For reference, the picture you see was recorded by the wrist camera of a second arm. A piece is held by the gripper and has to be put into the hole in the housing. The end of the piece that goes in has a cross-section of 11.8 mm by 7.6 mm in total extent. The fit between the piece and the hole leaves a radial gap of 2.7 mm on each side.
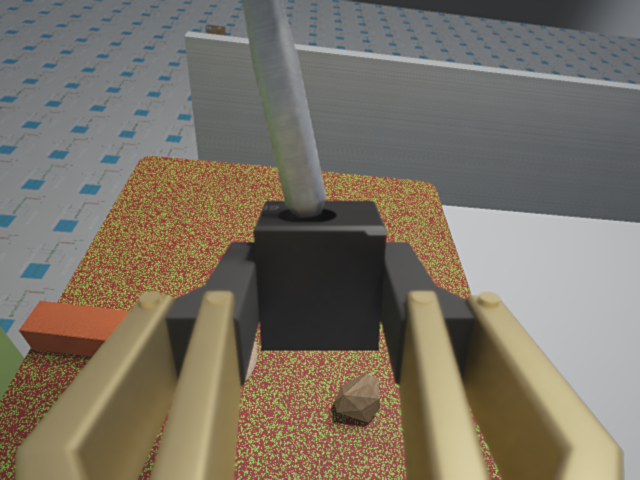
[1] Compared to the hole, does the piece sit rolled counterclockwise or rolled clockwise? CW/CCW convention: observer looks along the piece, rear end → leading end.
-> Clockwise
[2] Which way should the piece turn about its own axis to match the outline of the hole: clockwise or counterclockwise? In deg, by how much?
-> 11° counterclockwise
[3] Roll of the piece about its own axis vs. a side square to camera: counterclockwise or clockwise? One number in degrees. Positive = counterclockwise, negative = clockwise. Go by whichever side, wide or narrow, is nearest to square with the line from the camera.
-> -16
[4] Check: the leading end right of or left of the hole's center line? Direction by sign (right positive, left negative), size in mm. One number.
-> 0.4
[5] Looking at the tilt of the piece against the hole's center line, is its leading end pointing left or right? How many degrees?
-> 11° right
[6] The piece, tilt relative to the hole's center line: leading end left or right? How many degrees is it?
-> 11° right
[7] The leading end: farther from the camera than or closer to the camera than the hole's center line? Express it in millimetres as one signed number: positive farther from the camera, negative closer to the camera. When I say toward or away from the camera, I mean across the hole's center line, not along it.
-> -2.4
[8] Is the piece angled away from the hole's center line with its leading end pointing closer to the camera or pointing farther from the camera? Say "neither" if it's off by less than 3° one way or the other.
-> Closer
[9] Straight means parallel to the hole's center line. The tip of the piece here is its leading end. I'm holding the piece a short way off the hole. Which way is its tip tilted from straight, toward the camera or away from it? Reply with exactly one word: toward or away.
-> toward
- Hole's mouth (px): (307, 214)
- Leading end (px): (308, 214)
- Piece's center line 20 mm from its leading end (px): (293, 144)
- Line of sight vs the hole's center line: 71°
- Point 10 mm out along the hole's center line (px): (306, 181)
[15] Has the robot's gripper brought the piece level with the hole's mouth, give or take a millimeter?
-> Yes
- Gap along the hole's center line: 0.9 mm
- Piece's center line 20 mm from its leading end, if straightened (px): (307, 143)
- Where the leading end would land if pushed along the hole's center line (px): (308, 217)
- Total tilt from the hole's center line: 12°
